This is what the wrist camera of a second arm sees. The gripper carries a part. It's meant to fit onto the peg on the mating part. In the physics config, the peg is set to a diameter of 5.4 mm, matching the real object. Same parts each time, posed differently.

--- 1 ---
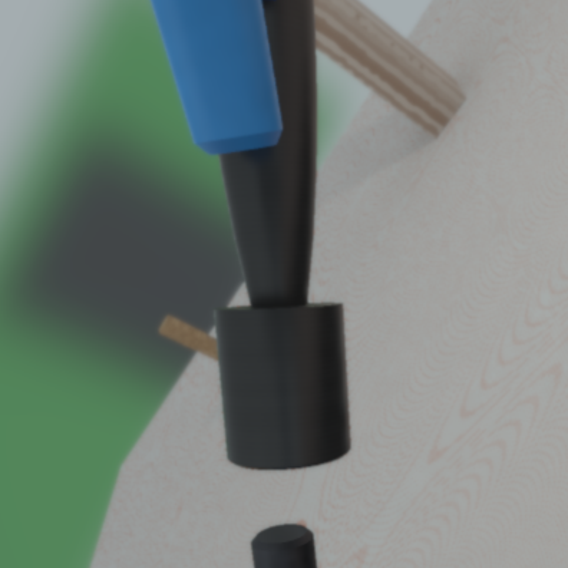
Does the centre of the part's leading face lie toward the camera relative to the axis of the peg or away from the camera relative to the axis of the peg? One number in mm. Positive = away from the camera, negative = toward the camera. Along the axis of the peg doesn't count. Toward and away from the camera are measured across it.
-0.5
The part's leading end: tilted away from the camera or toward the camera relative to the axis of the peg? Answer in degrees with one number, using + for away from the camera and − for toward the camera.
0
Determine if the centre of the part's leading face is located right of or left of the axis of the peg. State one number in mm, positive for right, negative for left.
+1.5
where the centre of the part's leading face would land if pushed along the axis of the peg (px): [299, 532]

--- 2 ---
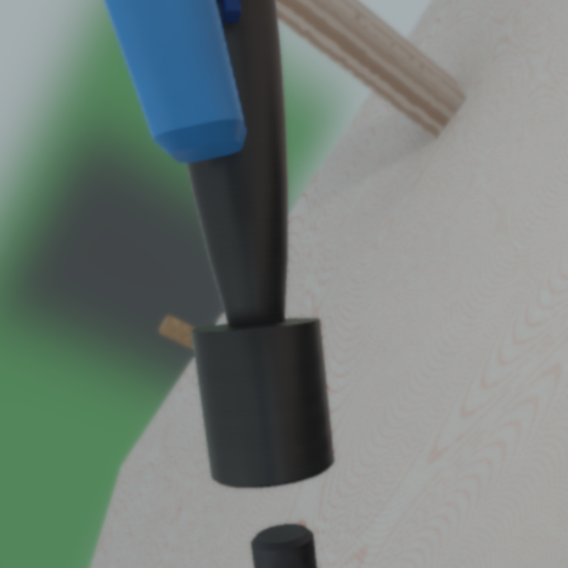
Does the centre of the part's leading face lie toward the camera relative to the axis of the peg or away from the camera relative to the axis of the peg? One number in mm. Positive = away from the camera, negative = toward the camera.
0.0
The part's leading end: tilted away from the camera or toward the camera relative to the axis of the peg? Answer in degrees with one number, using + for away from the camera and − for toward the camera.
0
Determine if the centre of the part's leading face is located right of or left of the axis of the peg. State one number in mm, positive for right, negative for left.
0.0
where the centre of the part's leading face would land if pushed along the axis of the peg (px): [281, 533]

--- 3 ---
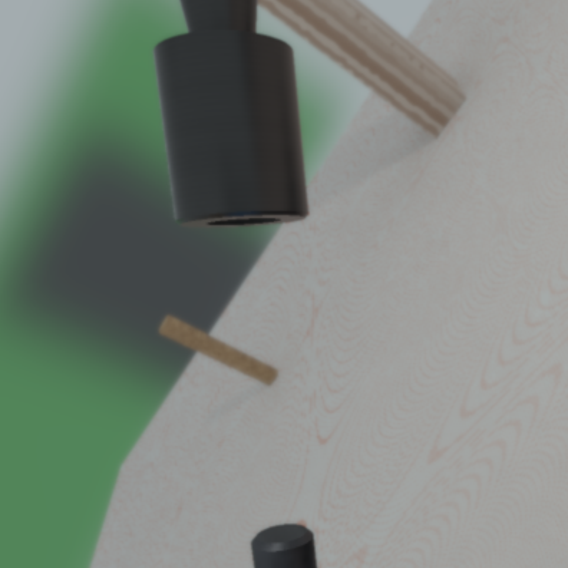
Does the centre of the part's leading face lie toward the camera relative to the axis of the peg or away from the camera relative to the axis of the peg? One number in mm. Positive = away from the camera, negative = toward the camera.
+0.1
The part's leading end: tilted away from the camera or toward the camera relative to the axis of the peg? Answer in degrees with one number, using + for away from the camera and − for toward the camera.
0
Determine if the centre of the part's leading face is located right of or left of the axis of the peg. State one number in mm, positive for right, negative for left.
-0.1
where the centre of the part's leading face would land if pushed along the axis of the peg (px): [281, 532]

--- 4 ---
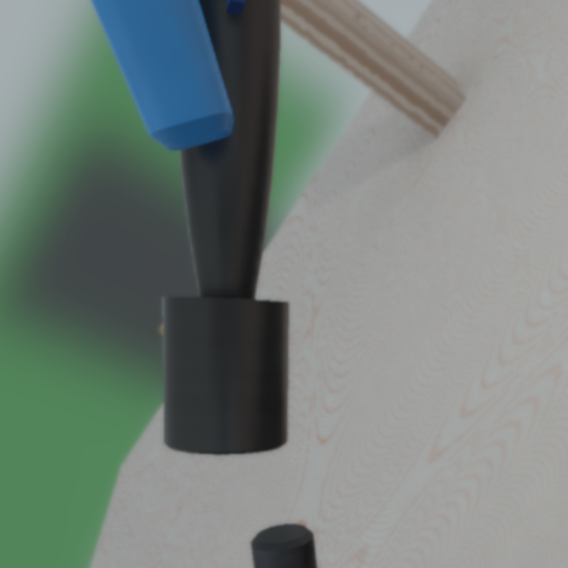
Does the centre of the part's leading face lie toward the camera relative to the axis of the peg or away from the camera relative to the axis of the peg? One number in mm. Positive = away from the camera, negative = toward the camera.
+2.5
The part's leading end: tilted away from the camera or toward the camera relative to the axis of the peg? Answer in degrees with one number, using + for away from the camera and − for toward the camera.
-3
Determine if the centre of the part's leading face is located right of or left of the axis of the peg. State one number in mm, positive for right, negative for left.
-3.6
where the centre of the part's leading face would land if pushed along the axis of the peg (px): [238, 529]

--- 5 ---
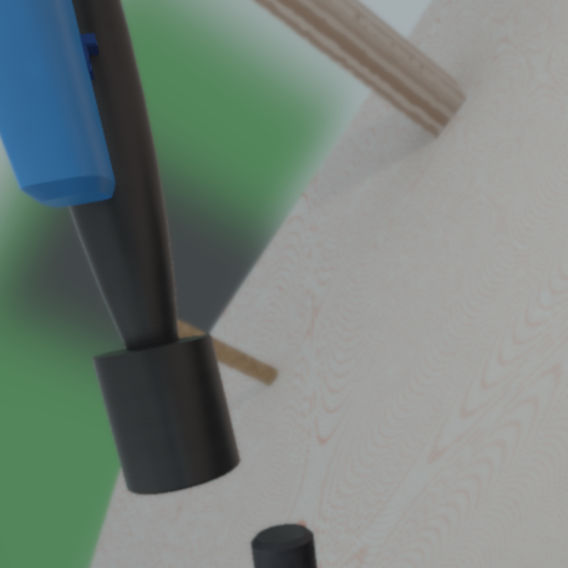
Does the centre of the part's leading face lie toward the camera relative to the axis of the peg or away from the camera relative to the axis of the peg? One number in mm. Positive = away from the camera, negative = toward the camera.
+7.9
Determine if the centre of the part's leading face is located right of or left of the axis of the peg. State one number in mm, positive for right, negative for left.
-7.6
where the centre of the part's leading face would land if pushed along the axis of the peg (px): [191, 518]

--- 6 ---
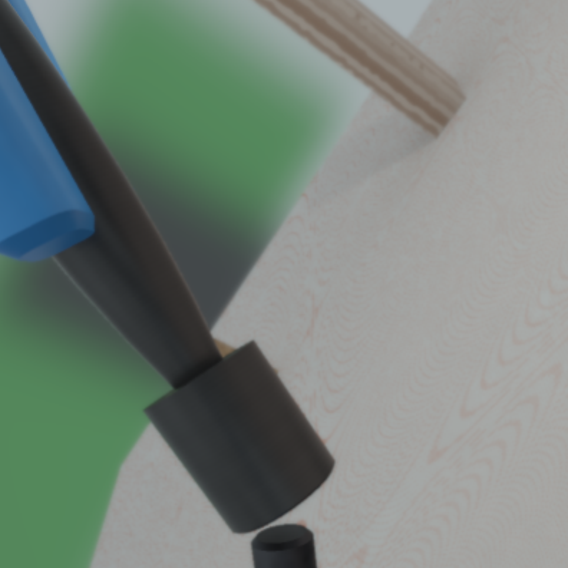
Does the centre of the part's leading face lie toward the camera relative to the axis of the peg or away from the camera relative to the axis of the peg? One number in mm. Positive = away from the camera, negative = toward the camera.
-0.9
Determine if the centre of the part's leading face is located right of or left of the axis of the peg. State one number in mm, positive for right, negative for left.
+0.7
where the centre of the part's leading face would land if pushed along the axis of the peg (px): [290, 535]
